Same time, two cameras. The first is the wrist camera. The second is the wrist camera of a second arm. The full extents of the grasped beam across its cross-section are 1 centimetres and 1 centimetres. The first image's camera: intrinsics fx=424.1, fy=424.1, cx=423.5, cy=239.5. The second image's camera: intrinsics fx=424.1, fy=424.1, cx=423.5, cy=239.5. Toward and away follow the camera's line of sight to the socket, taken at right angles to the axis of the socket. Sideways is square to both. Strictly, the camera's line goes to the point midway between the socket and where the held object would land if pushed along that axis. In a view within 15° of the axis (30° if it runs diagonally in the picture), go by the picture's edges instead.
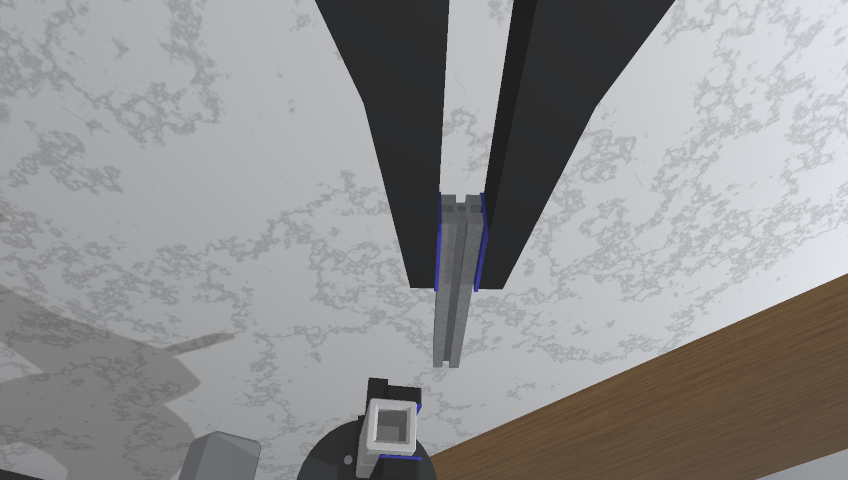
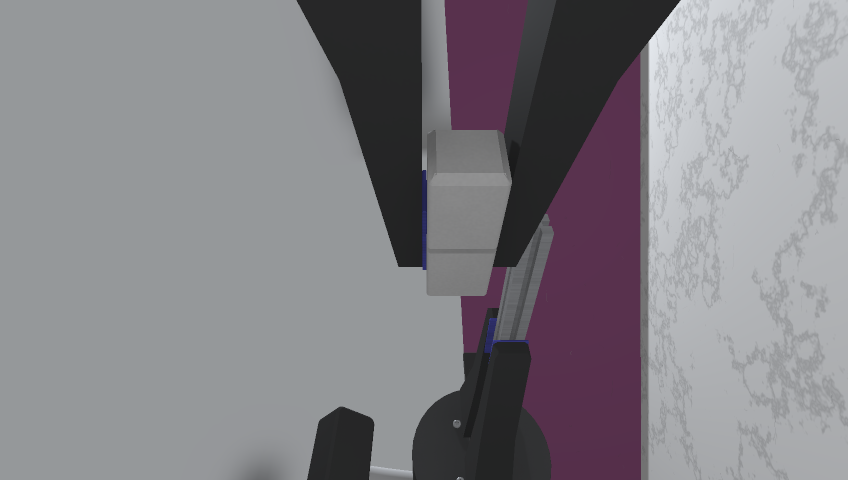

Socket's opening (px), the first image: (392, 423)
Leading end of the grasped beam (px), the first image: (445, 355)
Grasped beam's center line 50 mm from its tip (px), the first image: (453, 283)
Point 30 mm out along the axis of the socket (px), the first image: (406, 392)
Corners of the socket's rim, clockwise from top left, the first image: (378, 407), (407, 409), (406, 440), (376, 438)
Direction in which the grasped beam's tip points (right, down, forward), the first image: [-0.01, 0.65, 0.76]
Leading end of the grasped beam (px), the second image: (535, 223)
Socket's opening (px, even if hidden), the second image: (455, 271)
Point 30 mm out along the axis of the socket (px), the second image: (450, 318)
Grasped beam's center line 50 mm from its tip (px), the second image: (513, 318)
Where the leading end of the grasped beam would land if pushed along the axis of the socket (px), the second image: (536, 221)
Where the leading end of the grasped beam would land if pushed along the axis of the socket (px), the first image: (444, 356)
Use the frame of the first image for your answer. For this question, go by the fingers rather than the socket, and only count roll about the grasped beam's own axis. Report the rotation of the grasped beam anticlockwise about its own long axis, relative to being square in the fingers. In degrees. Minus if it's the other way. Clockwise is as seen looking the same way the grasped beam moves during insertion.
0
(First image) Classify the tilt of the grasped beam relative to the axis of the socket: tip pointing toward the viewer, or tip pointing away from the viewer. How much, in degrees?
Away, 5°
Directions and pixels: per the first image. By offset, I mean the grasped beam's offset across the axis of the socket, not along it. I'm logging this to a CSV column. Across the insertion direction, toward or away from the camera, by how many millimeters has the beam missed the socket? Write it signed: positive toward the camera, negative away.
-32.7
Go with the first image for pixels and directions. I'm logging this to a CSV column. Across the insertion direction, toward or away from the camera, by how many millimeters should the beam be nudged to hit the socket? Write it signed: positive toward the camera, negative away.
32.7
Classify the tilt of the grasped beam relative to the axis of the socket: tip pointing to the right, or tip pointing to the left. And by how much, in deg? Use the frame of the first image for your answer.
Right, 10°
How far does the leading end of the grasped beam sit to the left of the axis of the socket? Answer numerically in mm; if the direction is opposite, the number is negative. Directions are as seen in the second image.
-20.5
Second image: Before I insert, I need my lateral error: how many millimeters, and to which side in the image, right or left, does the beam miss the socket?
20.5 mm, right
